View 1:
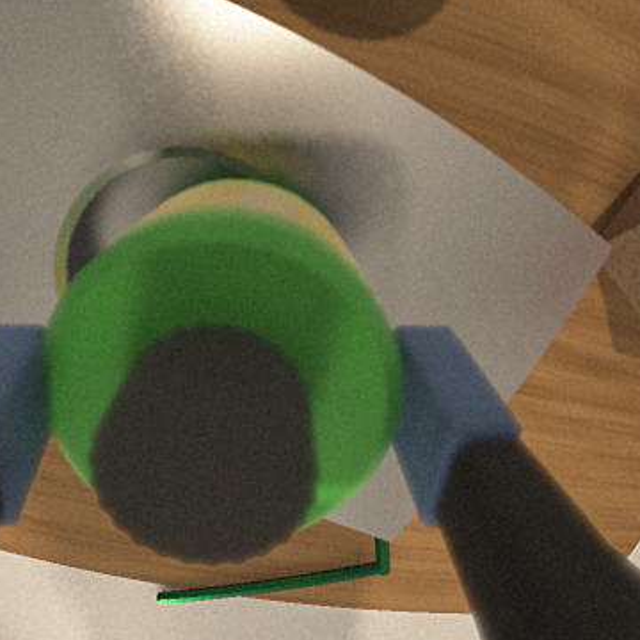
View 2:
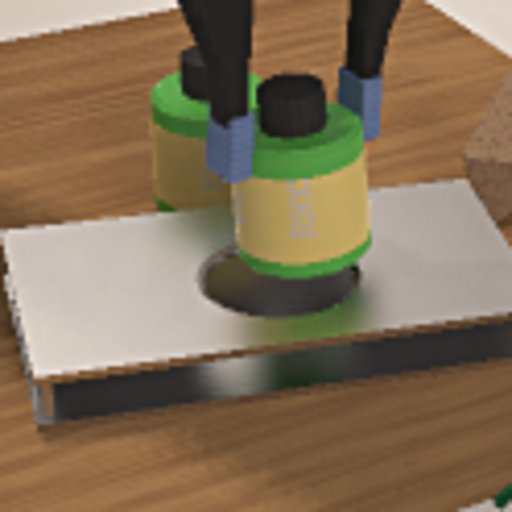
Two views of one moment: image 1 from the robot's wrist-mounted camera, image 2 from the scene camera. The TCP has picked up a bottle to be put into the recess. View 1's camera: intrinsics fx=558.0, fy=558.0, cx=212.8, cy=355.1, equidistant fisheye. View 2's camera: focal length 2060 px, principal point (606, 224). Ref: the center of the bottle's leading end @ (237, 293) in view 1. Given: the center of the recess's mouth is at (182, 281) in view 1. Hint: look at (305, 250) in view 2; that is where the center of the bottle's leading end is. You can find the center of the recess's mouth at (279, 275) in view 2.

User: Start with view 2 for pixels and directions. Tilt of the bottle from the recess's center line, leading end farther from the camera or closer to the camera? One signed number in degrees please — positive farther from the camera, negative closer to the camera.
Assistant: -1
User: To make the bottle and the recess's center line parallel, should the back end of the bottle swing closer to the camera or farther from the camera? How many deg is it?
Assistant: closer, 1°
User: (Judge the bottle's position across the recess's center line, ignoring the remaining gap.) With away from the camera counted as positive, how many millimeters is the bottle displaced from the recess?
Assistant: 6 mm
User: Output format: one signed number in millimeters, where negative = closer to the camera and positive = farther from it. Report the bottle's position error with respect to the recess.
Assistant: 6
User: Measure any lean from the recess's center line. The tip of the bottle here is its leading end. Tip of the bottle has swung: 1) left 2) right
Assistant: 2
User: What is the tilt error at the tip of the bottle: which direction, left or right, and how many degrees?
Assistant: Right, 4°
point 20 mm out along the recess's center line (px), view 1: (169, 326)
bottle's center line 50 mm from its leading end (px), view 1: (205, 460)
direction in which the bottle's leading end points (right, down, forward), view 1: [0.10, -0.40, 0.91]
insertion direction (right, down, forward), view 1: [0.05, -0.45, 0.89]
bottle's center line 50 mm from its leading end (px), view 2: (291, 97)
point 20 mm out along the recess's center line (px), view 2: (278, 216)
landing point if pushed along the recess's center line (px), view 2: (305, 265)
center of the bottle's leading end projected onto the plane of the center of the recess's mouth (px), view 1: (237, 283)
